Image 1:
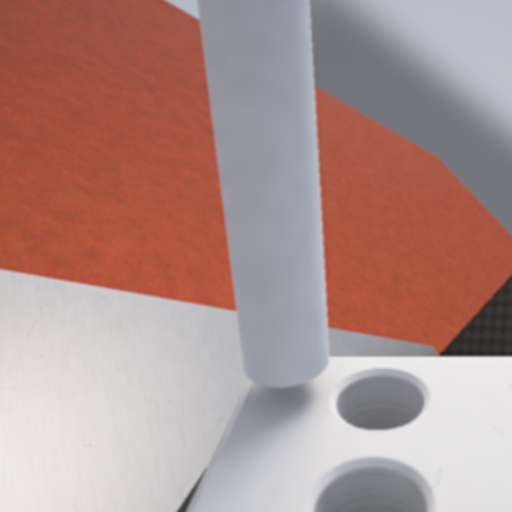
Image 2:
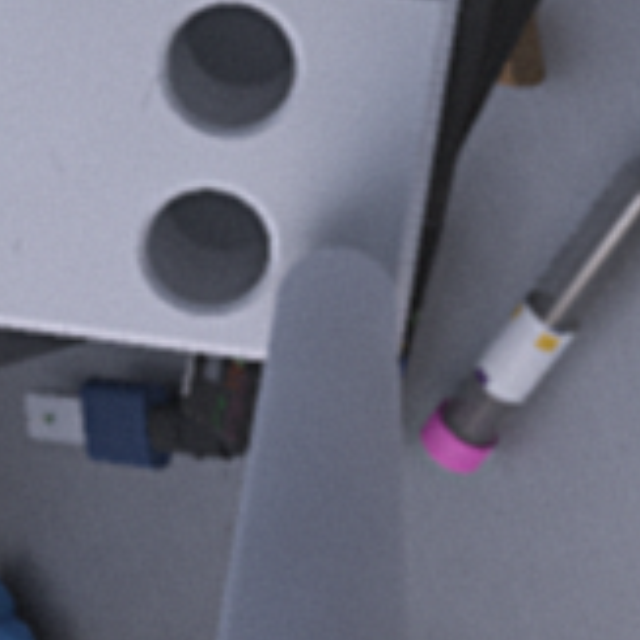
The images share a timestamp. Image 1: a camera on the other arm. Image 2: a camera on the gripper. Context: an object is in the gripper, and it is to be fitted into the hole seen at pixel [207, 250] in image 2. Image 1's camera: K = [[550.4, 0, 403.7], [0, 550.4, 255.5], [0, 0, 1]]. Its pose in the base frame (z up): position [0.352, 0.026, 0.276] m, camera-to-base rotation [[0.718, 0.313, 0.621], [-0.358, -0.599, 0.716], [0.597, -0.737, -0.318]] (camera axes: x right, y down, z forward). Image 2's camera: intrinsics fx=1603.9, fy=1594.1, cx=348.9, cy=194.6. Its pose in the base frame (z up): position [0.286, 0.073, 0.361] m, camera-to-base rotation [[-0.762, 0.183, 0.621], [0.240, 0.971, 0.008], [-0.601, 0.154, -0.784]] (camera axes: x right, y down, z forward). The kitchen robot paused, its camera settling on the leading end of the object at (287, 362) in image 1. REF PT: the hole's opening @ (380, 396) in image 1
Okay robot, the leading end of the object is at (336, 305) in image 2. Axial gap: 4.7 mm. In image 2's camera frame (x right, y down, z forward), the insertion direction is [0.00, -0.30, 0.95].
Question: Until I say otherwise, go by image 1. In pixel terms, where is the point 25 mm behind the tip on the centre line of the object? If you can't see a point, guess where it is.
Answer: (273, 215)
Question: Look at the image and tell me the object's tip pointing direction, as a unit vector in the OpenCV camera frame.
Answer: [0.00, 0.92, 0.38]
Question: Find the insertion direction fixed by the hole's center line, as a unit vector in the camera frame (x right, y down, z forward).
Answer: [0.01, 0.92, 0.39]
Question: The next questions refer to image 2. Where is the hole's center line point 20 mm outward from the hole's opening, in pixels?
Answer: (190, 315)
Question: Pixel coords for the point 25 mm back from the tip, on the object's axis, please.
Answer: (330, 398)
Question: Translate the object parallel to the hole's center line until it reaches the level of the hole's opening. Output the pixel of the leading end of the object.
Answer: (336, 290)
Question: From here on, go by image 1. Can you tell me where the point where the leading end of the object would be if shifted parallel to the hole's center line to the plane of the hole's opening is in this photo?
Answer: (289, 386)
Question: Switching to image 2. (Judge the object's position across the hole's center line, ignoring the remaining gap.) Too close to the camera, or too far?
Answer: Too far.
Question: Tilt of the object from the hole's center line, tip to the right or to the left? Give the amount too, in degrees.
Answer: 1° right
